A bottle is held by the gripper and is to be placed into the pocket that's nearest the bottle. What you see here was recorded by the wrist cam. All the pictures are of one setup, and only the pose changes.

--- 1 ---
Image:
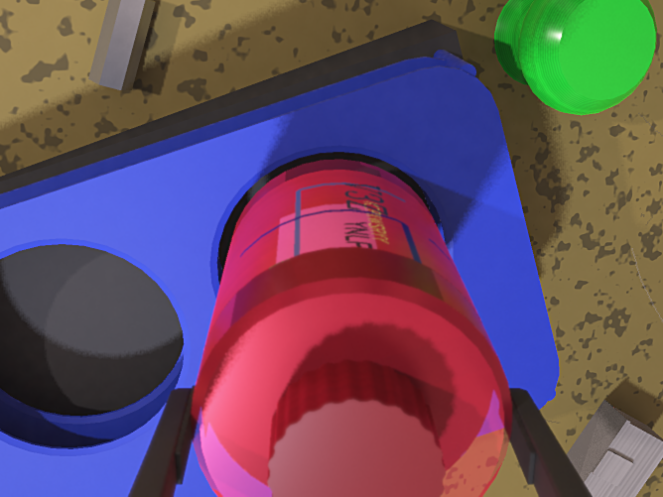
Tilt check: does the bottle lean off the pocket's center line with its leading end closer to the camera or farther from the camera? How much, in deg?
3 deg farther
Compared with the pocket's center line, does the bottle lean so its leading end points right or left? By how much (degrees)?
5 deg right

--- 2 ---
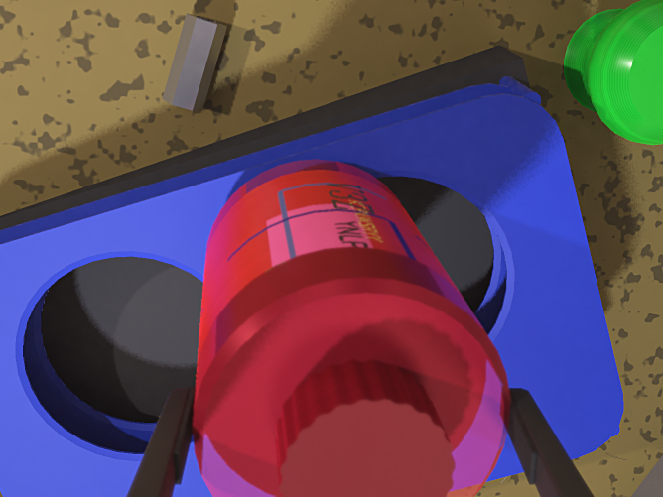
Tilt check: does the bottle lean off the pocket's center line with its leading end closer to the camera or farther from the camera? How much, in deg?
1 deg closer
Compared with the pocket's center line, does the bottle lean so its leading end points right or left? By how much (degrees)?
6 deg left
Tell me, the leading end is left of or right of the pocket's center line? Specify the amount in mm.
22.2 mm left

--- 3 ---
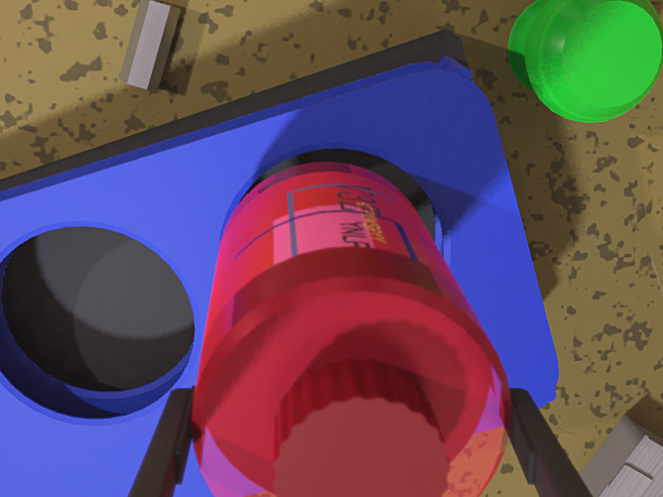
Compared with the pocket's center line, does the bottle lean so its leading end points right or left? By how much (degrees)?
3 deg left
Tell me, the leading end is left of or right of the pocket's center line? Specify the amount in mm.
3.4 mm left

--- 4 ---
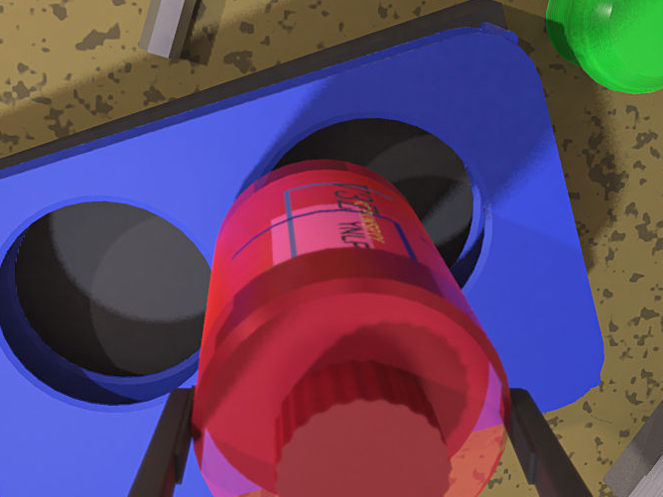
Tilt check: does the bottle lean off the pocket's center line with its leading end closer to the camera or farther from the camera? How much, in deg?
1 deg closer
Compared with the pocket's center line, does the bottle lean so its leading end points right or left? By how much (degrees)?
4 deg left
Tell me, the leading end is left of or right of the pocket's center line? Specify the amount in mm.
15.2 mm left

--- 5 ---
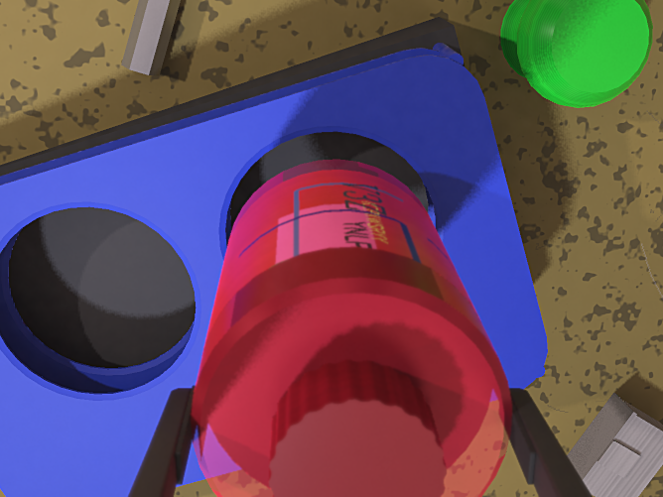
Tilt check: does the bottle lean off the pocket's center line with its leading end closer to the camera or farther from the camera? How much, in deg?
0 deg
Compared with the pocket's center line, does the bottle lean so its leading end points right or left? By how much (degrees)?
1 deg left
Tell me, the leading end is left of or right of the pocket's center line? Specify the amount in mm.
0.2 mm left

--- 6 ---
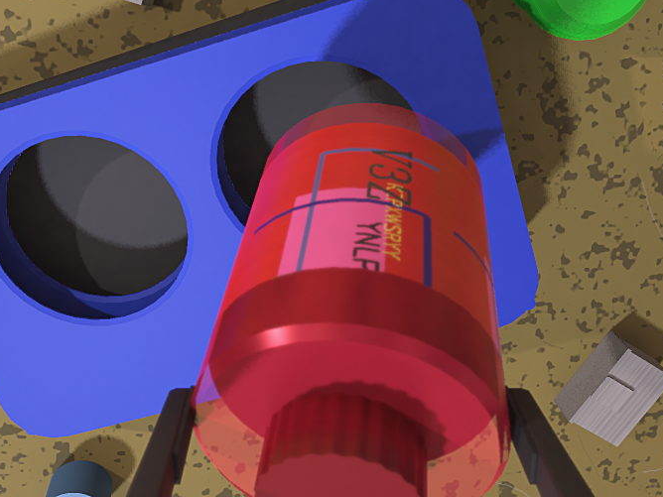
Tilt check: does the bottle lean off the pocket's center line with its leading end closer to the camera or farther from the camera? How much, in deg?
14 deg closer
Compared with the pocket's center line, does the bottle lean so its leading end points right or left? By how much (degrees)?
7 deg right
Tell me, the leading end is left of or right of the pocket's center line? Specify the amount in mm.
13.9 mm right

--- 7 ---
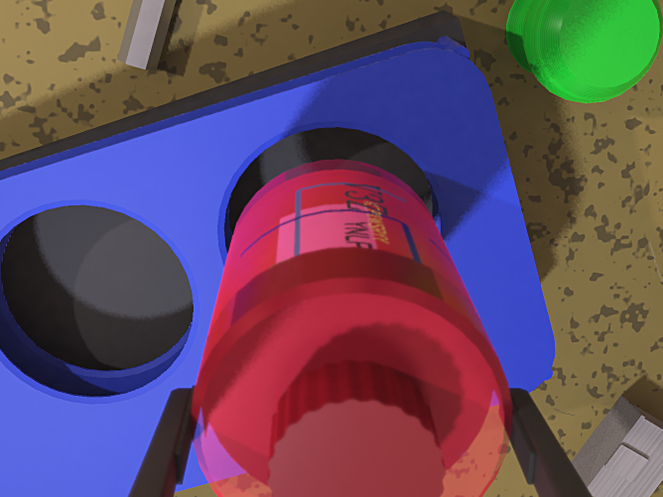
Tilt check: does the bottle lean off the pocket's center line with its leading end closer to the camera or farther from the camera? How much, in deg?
0 deg
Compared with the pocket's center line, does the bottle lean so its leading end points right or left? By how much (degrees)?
0 deg
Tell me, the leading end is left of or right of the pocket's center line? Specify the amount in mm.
0.0 mm

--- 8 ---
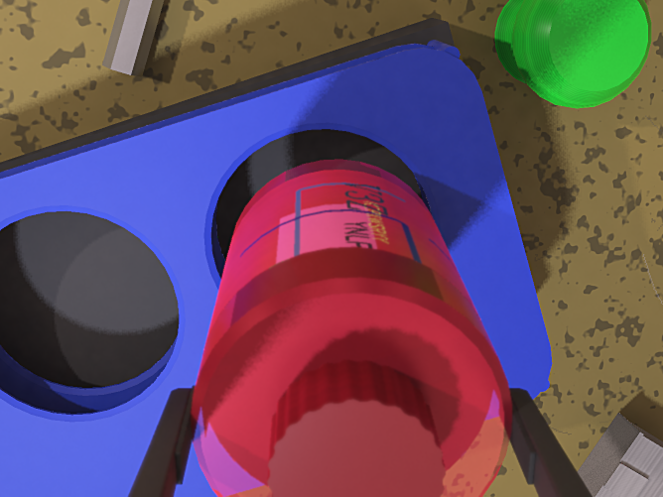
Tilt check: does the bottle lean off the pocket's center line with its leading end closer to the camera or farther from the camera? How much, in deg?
3 deg closer
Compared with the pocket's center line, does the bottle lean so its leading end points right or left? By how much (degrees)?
1 deg right
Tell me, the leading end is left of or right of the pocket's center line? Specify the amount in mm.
2.8 mm right
